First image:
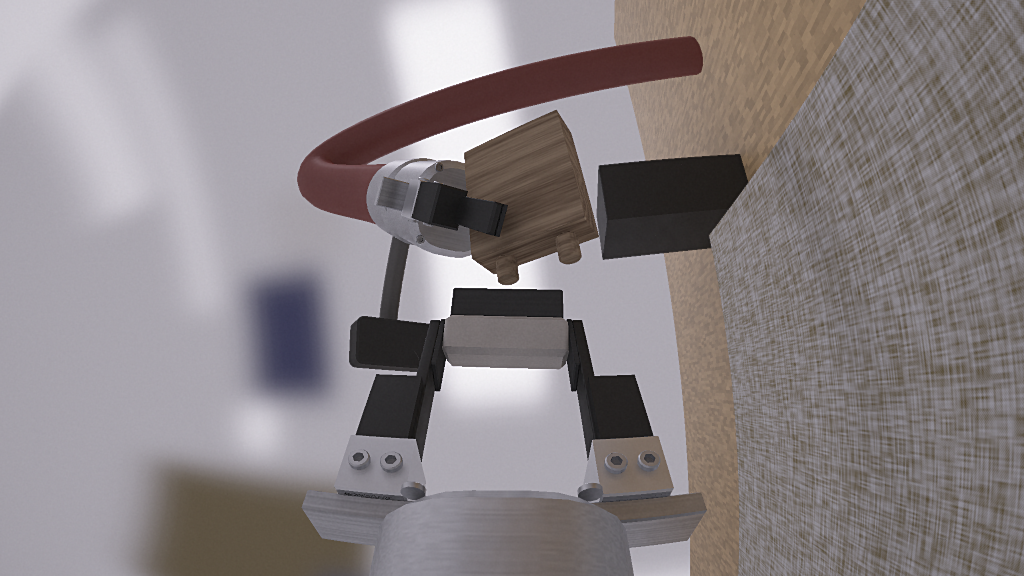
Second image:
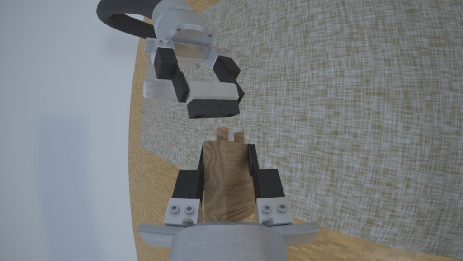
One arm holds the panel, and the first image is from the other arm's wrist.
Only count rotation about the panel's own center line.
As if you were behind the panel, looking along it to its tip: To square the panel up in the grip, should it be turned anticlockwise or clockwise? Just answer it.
Clockwise
